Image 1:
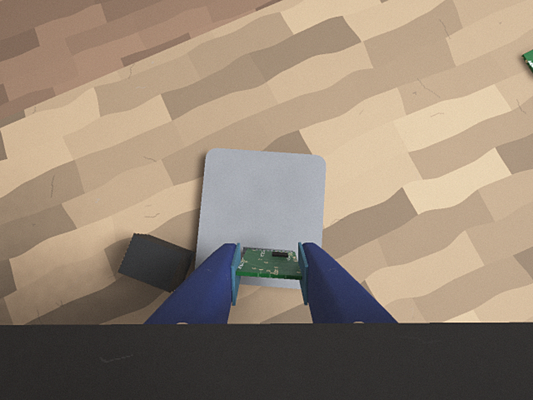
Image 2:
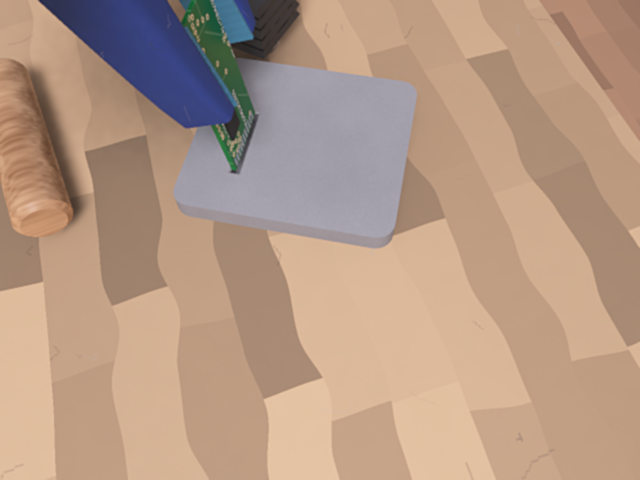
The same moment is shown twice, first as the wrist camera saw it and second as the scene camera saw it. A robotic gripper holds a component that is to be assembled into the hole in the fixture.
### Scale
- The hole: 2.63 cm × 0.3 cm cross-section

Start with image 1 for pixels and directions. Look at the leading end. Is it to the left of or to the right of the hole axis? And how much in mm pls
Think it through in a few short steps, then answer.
Leading end at (271, 251), hole at (267, 252)
Gap along the axis ≈ 2.9 mm
Pushed straight in, it lands at (271, 251)
Its miss has a component of 3.8 px to the right
Scale that way ≈ 1.87 px/mm
Offset = 3.8 / 1.87 = 2.0 mm
Final answer: 2.0 mm right

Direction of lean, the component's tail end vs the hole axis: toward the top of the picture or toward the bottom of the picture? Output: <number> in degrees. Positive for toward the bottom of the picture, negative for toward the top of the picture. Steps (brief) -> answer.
Leading end at (271, 251)
50 mm back along its center line: (268, 273)
If it were straight, that would be at (270, 253)
The difference has a component of 20.5 px toward the bottom of the picture
At about 2.65 px/mm, that's 20.5 / 2.65 = 7.7 mm
Its tail end leans asin(7.7 / 50) = 9° that way, so its leading end points toward the top of the picture
Final answer: 9

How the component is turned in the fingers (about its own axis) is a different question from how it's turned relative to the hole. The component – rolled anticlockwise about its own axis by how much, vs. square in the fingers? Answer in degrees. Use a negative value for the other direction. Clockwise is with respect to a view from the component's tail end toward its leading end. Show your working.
Across its leading end, its midline runs from (247, 249) to (294, 253)
Square in the fingers, that would run from (247, 251) to (294, 251)
So it's rolled about 4° clockwise
Final answer: -4

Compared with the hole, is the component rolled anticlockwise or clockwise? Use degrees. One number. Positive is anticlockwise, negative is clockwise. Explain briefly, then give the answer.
Across its leading end, its midline runs from (247, 249) to (294, 253)
Matched to the hole, that would run from (247, 249) to (294, 253)
So it's rolled about 0°
Final answer: 0
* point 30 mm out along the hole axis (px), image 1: (266, 253)
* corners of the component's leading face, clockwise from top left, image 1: (247, 248), (294, 251), (294, 254), (247, 251)
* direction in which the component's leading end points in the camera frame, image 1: [0.04, -0.04, 1.00]
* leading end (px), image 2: (244, 140)
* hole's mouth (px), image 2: (244, 141)
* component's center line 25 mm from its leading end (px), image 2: (221, 87)
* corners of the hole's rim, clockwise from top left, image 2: (250, 112), (258, 113), (238, 173), (230, 171)
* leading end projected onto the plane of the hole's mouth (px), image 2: (245, 146)

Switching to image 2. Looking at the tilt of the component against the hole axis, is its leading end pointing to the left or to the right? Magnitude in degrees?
8 deg right
